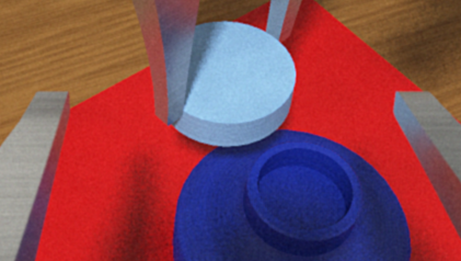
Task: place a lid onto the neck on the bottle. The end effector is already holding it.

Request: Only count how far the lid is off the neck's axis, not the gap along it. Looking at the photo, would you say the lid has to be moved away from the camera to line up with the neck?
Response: No
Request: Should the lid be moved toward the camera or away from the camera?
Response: toward the camera
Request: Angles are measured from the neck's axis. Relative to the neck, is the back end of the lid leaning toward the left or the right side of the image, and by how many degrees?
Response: Toward the left side, 3 degrees
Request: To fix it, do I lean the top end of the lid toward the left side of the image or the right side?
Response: Right side
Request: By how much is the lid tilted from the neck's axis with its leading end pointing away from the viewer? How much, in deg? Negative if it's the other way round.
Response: -1
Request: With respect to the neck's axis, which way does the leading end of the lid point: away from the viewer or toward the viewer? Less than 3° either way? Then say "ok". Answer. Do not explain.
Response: ok
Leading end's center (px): (224, 93)
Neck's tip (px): (305, 187)
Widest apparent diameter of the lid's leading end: 133 px
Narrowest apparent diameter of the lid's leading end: 100 px
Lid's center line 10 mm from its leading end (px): (225, 73)
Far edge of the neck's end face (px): (313, 143)
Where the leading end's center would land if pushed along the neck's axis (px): (220, 118)
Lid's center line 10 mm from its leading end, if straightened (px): (227, 73)
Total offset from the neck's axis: 38.0 mm
